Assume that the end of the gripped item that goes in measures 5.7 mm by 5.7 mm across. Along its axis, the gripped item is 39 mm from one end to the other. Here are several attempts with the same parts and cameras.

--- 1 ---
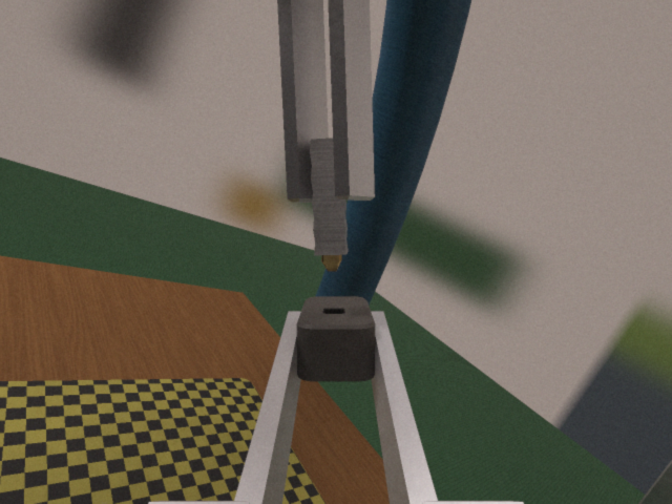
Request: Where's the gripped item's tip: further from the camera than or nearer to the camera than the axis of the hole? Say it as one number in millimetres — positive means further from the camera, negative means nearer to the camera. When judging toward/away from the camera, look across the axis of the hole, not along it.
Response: -2

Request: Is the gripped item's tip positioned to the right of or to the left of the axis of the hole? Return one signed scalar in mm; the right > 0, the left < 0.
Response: -1

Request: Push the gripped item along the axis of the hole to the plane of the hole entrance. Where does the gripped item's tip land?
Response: (332, 312)

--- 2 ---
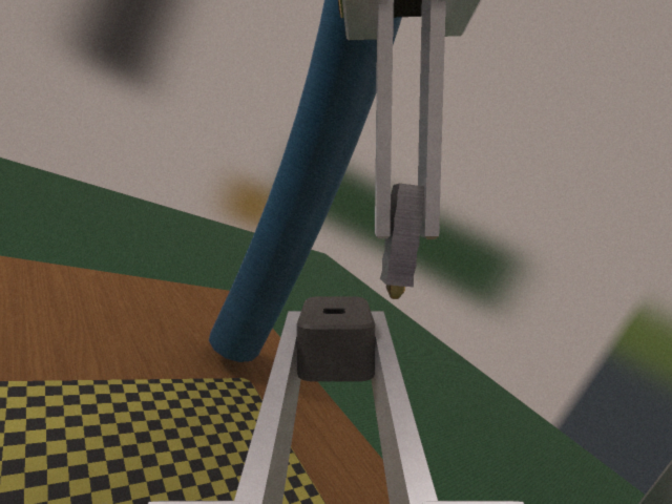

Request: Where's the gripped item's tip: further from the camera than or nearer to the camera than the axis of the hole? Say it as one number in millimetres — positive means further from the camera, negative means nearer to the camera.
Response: 13

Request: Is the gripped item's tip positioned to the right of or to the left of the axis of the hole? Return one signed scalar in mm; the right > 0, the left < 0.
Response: 20

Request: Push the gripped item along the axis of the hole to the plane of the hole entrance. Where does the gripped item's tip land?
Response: (393, 302)

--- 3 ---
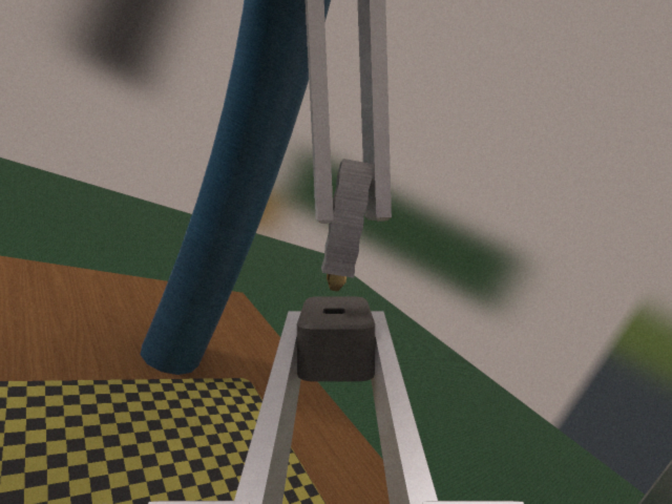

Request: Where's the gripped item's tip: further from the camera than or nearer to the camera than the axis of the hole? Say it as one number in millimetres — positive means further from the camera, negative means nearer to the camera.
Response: -3

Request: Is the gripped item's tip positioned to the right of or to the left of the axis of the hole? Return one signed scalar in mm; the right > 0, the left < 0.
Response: 0

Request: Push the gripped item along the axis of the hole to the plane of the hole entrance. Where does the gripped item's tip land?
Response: (334, 313)

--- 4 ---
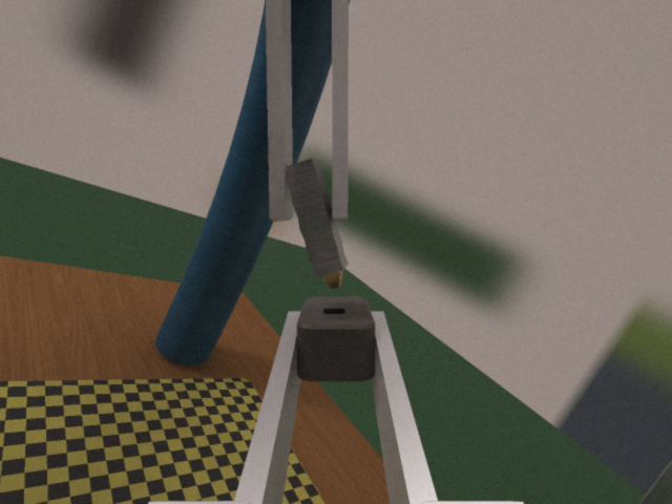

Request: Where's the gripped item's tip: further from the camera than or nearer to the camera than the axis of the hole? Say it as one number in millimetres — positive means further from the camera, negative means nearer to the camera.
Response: -2

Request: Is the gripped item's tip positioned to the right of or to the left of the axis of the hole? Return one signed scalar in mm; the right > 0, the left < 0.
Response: 1

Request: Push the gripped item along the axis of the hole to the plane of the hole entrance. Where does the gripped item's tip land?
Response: (336, 312)

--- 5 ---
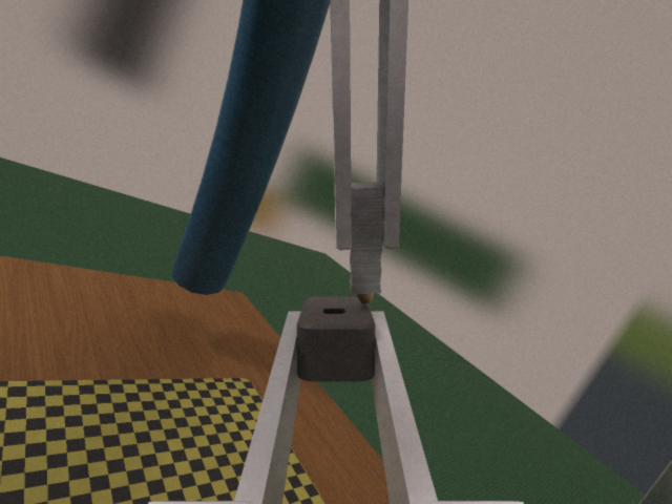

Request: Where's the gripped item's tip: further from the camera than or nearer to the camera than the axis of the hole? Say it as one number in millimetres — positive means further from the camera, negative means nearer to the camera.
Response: 7

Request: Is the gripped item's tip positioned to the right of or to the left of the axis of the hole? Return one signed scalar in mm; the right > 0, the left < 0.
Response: 10

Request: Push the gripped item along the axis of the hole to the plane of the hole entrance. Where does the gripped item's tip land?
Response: (364, 305)

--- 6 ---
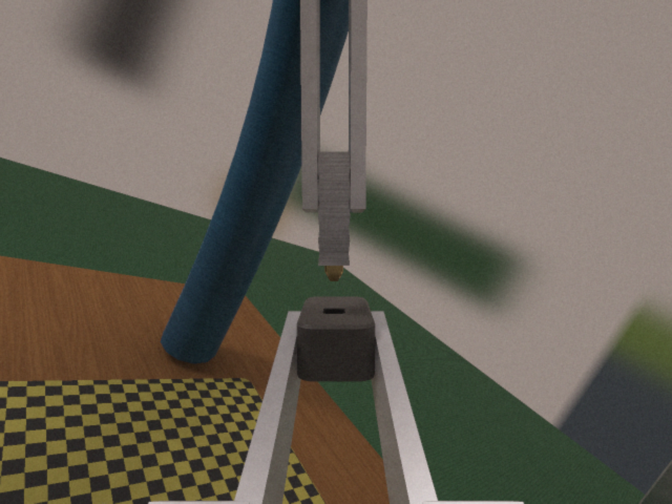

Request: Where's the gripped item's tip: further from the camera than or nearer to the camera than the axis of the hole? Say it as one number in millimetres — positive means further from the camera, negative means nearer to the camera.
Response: 0

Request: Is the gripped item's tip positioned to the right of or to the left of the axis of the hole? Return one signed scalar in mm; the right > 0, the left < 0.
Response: 0

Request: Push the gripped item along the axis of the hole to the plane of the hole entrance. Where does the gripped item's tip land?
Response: (334, 310)

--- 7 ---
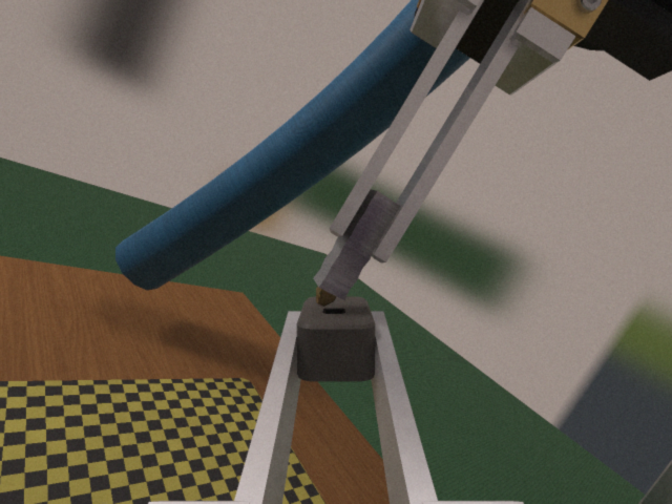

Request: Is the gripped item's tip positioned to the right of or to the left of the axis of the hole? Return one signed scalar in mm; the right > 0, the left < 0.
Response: -5

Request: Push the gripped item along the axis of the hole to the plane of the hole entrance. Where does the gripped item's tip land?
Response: (319, 310)

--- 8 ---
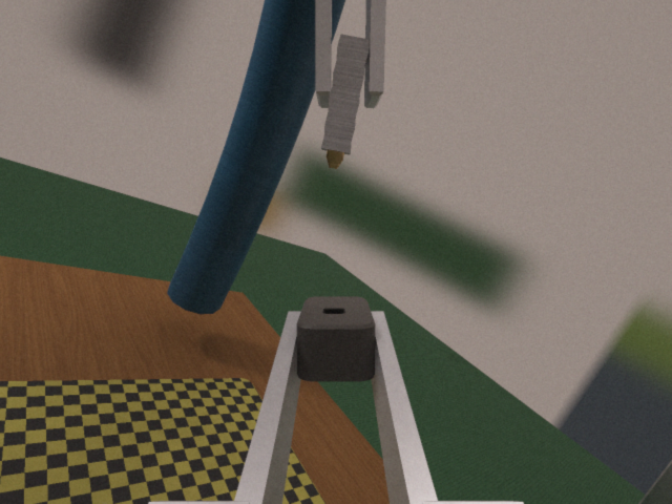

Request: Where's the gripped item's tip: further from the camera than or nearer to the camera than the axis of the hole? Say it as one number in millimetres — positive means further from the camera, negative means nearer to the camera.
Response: 10

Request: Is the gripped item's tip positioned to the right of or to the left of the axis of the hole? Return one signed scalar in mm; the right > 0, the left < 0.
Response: 0

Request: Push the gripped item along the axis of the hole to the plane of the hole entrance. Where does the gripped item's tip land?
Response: (333, 303)
